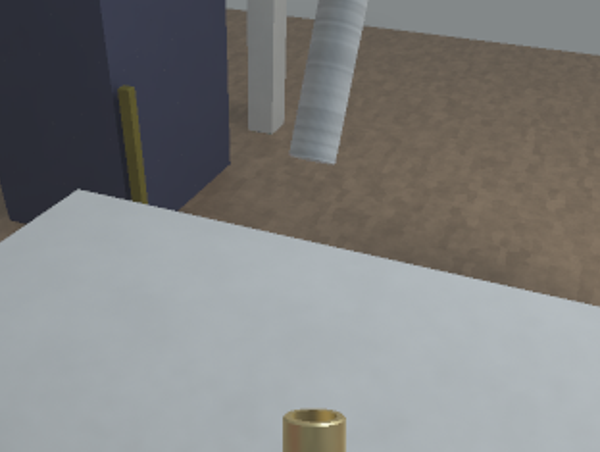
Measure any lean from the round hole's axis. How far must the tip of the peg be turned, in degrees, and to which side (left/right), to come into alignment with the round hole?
11.2 degrees, right
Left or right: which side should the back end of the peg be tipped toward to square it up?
Left
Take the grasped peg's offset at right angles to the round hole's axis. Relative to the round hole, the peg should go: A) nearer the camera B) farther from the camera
B
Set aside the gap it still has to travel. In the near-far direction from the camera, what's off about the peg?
It's too near the camera.
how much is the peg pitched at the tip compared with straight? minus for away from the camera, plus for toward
-4.2°
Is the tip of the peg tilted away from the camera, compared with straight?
Yes
